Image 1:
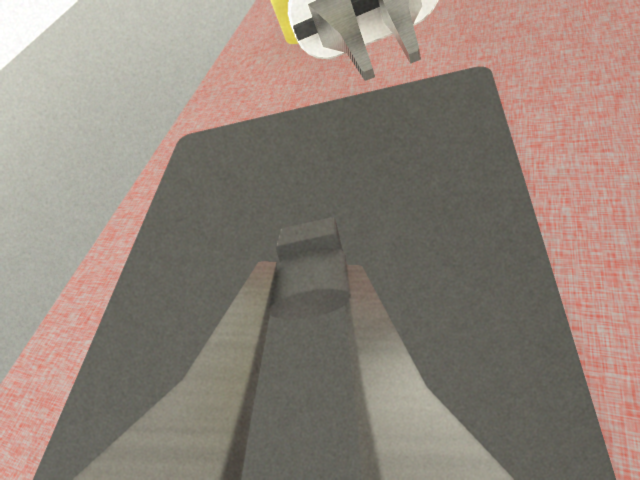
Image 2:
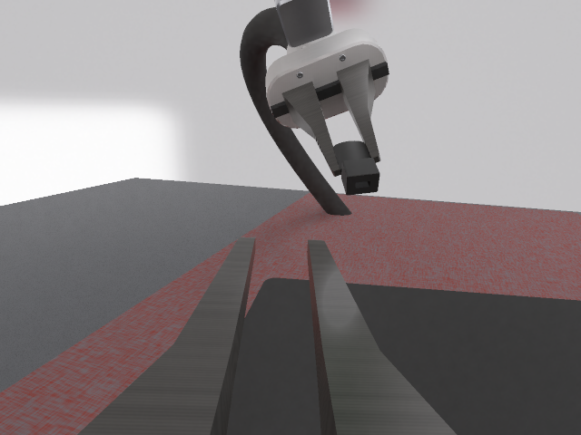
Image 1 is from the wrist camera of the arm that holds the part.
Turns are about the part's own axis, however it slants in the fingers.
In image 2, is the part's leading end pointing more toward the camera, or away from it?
toward
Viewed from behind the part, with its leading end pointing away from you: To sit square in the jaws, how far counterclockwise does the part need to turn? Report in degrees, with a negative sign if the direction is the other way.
-16
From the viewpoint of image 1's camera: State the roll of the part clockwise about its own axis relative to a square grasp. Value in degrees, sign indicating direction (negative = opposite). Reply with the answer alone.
-16
